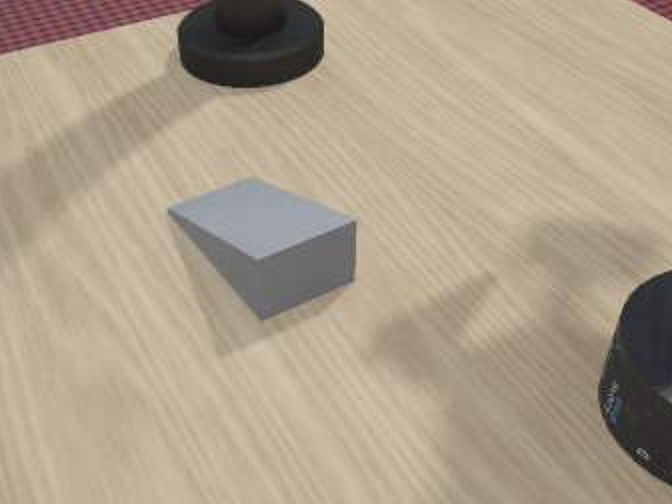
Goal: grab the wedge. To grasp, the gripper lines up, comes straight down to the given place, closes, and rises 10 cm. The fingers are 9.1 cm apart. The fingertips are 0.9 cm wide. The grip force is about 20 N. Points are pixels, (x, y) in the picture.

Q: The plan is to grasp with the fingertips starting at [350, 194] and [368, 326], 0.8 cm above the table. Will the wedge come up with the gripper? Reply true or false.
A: false
